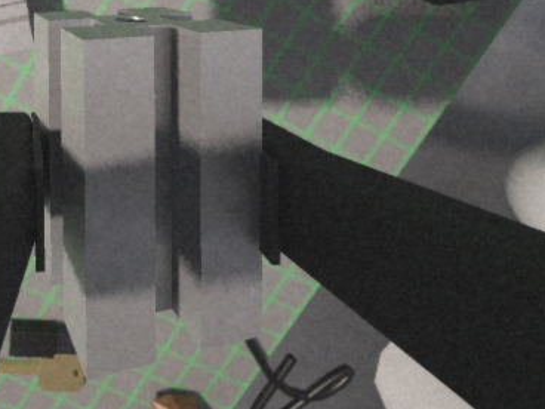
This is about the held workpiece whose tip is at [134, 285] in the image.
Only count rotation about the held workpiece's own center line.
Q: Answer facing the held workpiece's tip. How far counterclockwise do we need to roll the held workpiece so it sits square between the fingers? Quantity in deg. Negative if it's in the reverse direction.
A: 12
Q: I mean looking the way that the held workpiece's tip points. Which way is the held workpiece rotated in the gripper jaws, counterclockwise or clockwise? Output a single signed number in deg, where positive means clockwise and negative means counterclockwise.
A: -12
